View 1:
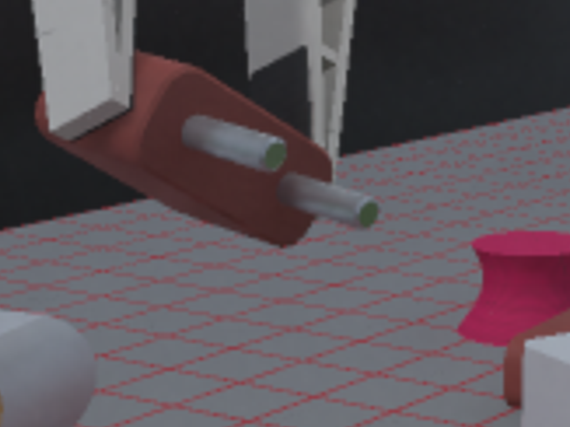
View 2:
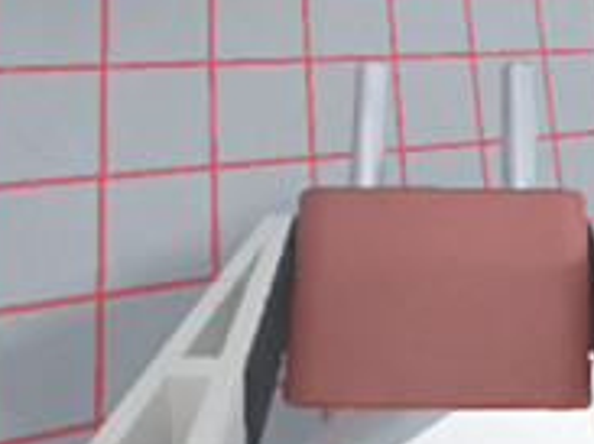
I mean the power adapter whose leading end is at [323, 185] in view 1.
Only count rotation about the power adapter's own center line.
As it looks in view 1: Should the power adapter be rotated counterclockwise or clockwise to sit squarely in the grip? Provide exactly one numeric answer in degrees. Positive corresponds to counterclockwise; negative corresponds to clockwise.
3
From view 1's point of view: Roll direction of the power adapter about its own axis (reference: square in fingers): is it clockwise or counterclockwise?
clockwise
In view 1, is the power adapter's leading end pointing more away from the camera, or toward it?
toward
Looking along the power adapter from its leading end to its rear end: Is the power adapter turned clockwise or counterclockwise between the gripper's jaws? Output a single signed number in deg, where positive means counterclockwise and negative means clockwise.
-3
